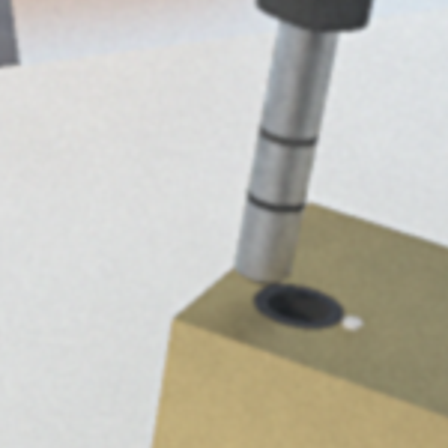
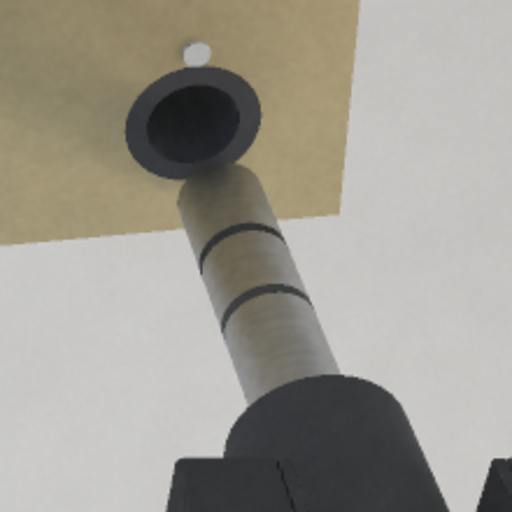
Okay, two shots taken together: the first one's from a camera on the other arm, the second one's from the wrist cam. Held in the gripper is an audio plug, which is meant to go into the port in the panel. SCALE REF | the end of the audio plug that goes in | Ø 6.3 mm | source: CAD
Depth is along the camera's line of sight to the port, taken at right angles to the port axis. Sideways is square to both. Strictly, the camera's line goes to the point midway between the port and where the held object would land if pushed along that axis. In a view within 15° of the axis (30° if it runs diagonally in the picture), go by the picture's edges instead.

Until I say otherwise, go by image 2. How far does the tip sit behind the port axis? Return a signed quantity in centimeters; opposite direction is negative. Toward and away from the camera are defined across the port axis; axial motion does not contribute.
0.47

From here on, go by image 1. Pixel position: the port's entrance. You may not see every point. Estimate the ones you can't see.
(299, 306)

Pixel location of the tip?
(261, 275)

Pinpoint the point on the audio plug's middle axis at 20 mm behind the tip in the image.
(294, 104)

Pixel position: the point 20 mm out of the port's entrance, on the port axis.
(332, 137)

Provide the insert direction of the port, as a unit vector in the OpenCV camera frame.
[-0.17, 0.91, 0.38]

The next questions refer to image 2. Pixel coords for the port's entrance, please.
(192, 124)

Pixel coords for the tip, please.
(217, 190)

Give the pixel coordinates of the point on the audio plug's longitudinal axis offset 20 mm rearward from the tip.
(279, 351)

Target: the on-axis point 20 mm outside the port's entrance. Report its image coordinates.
(252, 279)

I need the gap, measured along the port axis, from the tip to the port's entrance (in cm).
0.28

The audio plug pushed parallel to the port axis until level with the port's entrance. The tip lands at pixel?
(209, 170)

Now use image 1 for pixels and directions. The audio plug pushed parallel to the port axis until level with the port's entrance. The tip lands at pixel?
(257, 298)

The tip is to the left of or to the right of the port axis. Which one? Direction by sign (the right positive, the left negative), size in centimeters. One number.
-0.47

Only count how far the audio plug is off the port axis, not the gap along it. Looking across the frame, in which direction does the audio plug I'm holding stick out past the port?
To the left.
